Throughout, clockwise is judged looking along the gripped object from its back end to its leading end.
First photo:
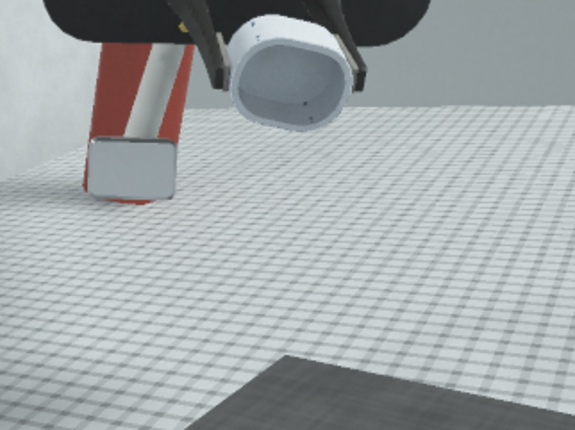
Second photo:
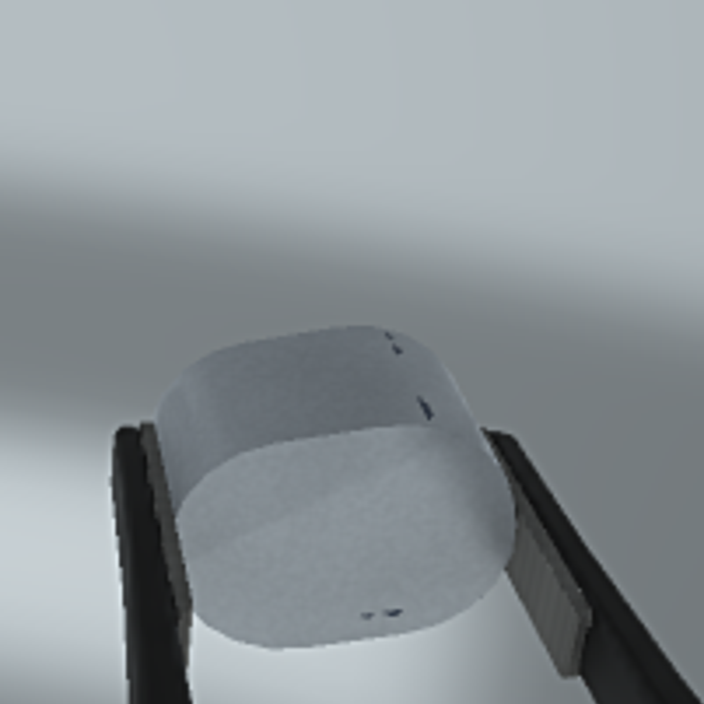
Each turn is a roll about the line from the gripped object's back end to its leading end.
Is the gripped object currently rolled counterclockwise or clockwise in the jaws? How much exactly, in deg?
12° counterclockwise
